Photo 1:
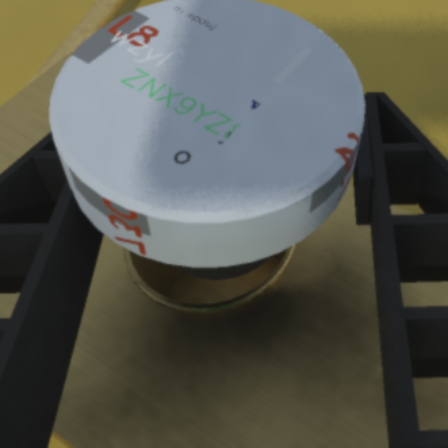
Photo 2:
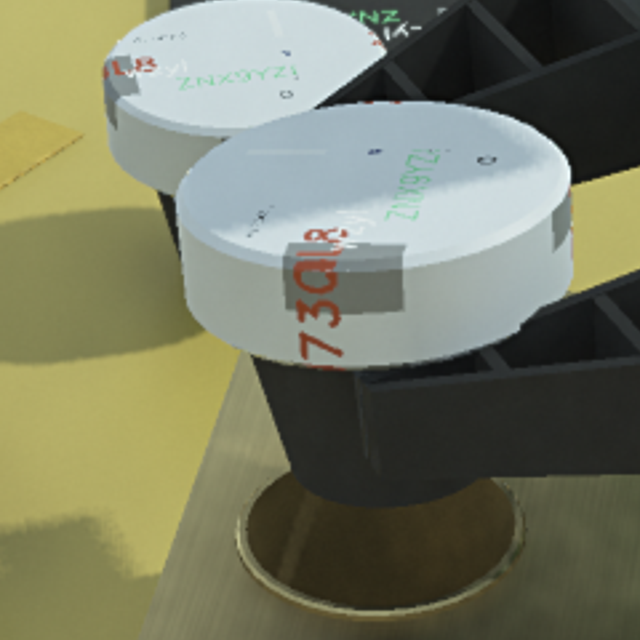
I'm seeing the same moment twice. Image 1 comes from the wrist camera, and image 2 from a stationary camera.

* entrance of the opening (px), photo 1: (211, 228)
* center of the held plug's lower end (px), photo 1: (220, 221)
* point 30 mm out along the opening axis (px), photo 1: (184, 132)
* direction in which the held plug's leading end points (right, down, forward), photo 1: [-0.12, 0.65, 0.75]
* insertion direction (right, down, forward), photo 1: [-0.01, 0.65, 0.76]
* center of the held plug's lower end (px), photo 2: (391, 457)
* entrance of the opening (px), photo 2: (380, 524)
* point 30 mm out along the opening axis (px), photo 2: (373, 312)
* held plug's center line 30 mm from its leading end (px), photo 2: (375, 228)
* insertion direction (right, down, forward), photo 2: [0.04, 0.77, 0.64]
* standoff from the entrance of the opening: 7 mm
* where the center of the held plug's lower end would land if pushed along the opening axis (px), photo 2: (393, 505)
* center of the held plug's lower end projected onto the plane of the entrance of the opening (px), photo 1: (225, 241)
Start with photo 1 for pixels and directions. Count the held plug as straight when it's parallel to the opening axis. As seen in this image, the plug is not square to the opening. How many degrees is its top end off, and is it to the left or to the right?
5.8 degrees, to the right
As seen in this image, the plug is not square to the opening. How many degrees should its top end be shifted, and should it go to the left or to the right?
5.8 degrees, to the left
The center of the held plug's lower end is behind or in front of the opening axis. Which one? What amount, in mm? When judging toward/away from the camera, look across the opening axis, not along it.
in front, 4 mm
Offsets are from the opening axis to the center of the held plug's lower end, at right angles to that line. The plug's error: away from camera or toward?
Toward the camera.
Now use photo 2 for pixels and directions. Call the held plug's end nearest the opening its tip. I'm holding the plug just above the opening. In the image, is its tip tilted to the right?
Yes
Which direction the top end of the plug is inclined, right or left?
It is inclined to the left.
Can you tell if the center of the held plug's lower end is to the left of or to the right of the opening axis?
right
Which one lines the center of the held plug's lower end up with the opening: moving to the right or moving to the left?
left
